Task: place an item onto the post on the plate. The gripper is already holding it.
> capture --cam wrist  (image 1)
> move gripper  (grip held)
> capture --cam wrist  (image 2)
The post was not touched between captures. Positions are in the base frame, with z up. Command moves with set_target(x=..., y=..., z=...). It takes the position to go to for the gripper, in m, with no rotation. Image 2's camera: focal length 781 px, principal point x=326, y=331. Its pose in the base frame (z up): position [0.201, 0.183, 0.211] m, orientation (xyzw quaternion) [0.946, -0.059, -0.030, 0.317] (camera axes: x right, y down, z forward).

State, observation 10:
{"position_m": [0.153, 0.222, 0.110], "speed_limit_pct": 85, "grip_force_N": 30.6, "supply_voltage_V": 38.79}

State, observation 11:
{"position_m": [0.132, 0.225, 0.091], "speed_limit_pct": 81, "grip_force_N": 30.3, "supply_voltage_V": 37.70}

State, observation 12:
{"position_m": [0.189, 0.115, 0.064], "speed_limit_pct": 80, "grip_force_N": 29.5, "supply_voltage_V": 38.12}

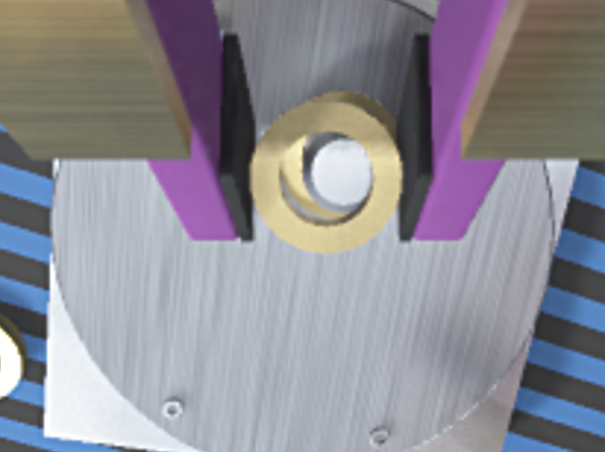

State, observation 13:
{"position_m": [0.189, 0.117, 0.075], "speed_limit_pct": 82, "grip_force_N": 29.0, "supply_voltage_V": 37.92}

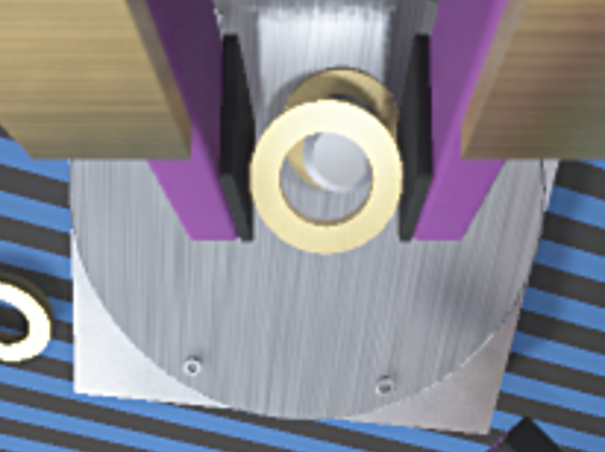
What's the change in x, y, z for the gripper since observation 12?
[0.000, 0.002, 0.011]
